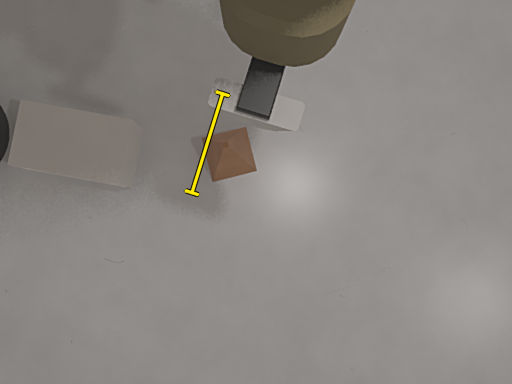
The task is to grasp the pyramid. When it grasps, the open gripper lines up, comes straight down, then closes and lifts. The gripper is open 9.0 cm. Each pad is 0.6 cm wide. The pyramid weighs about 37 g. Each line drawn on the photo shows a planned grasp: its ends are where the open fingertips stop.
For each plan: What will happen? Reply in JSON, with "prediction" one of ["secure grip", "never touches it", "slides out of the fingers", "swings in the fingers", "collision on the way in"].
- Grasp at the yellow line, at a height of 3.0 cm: {"prediction": "slides out of the fingers"}
